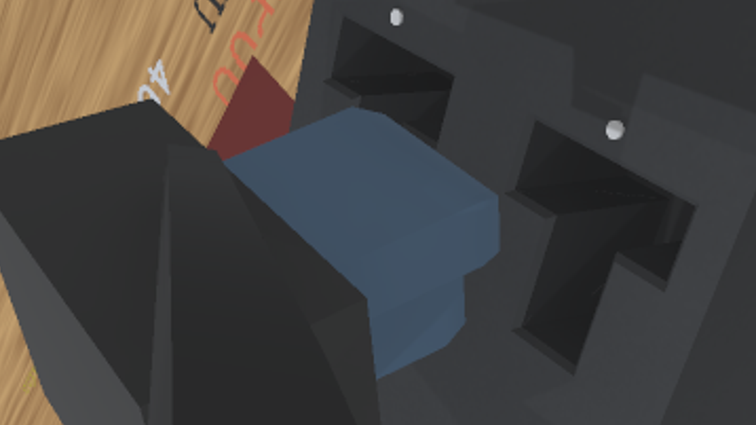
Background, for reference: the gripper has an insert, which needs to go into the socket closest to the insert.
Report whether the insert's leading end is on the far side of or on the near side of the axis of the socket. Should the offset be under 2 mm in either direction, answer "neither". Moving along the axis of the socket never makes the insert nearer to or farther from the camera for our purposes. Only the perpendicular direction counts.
Near side
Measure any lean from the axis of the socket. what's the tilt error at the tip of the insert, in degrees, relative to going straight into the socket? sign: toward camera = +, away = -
+15°
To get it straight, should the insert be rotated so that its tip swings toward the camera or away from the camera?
Away from the camera
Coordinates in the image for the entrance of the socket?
x=573, y=258
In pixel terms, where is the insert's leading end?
x=442, y=233
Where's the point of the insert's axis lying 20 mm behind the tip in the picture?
x=272, y=311
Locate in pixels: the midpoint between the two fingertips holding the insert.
x=161, y=352
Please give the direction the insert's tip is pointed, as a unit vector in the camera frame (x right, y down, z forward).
[0.88, -0.41, 0.23]
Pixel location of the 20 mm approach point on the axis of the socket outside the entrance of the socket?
x=440, y=280
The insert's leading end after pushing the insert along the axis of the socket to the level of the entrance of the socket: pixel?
x=591, y=212
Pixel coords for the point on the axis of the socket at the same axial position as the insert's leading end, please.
x=427, y=282
